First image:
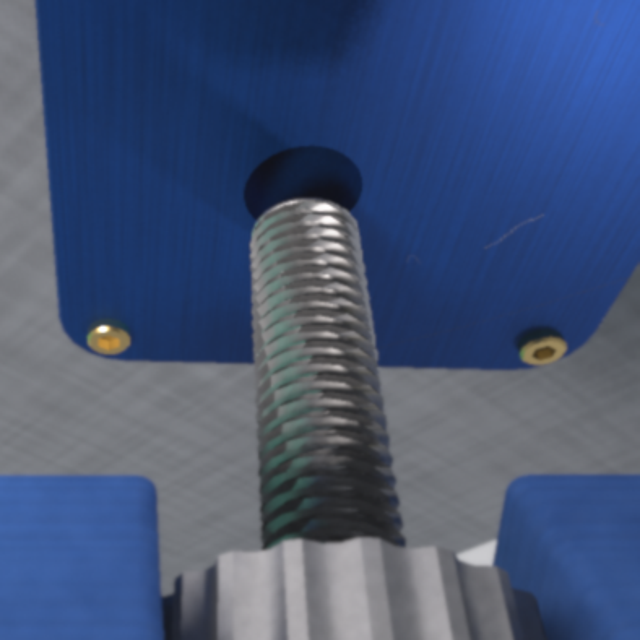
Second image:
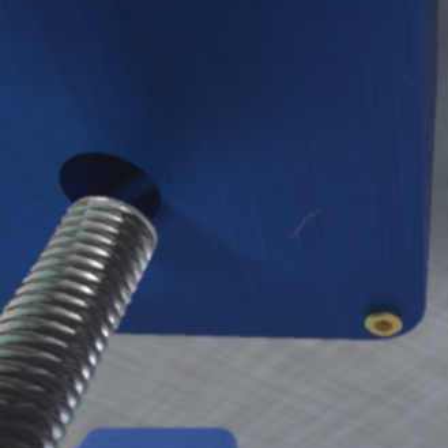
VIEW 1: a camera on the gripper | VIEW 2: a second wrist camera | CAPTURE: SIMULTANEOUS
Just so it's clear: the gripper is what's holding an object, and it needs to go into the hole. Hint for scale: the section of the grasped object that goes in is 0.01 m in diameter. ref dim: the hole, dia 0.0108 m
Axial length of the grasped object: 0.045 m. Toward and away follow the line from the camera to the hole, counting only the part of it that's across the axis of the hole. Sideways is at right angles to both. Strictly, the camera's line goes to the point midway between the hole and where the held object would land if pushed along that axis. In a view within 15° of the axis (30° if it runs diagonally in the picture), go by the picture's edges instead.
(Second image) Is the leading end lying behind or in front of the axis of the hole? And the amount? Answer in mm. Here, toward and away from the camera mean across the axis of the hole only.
2 mm behind

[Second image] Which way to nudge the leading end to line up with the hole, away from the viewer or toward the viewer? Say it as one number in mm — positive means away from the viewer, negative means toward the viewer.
-2

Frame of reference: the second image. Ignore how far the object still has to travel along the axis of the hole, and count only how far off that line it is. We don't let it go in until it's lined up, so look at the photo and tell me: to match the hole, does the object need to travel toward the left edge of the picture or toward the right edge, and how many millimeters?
Toward the left edge, 2 mm

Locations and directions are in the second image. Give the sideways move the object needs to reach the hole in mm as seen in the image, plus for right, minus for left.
-2 mm

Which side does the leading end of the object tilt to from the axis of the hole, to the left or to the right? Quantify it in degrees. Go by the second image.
3° right

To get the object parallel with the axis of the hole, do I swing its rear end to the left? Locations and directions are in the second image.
no
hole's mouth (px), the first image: (302, 191)
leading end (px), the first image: (303, 234)
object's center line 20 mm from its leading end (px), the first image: (320, 414)
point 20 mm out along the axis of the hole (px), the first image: (332, 366)
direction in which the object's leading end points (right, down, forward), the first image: [0.08, -0.72, 0.69]
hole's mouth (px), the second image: (110, 190)
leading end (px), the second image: (114, 226)
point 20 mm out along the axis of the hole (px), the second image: (37, 336)
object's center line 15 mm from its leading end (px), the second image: (55, 334)
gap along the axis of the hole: 2 mm
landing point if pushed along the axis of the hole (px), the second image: (121, 211)
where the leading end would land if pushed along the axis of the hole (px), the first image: (300, 216)

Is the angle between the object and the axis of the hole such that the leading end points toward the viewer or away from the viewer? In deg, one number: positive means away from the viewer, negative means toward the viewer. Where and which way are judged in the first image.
1
